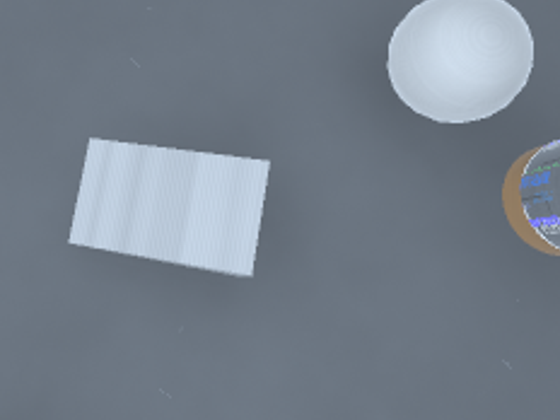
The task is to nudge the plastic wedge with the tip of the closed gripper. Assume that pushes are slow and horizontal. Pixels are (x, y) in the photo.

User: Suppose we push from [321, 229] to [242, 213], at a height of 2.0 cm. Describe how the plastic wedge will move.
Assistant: It slides along with almost no turn.
